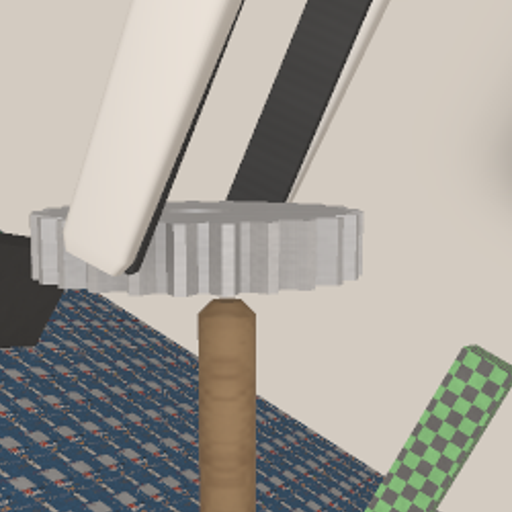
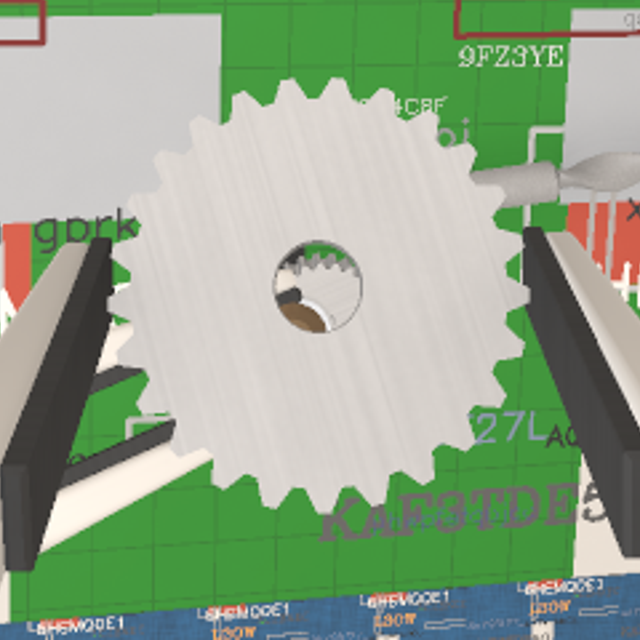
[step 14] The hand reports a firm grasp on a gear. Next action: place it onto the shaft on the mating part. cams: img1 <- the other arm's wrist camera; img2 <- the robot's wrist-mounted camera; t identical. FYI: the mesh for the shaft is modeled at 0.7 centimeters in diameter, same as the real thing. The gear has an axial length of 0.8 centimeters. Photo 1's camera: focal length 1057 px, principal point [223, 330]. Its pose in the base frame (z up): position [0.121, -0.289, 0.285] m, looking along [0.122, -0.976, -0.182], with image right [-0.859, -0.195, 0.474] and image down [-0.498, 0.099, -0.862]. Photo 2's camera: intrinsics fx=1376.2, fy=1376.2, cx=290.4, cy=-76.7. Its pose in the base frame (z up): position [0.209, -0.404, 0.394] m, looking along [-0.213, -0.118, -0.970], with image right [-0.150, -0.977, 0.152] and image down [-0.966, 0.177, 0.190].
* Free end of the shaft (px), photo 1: [226, 300]
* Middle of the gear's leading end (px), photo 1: [197, 272]
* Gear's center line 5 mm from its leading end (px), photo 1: [197, 232]
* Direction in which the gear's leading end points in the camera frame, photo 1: [0.00, 0.98, 0.18]
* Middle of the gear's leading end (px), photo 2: [317, 287]
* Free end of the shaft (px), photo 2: [294, 338]
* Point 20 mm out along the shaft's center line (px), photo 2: [290, 342]
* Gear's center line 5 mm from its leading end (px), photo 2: [318, 286]
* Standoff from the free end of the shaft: 3 mm
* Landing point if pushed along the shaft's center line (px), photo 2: [317, 288]
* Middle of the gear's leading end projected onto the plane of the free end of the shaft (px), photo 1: [197, 295]

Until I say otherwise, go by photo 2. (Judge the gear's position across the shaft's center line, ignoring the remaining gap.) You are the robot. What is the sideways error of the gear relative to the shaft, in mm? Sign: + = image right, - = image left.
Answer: +2 mm

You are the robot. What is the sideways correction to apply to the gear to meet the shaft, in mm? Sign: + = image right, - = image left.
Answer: -2 mm

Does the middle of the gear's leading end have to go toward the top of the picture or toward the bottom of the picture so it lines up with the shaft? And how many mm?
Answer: Down, 5 mm

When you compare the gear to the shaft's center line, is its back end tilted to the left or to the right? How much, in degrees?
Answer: 0°

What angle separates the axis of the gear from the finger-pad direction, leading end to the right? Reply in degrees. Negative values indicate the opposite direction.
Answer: 0
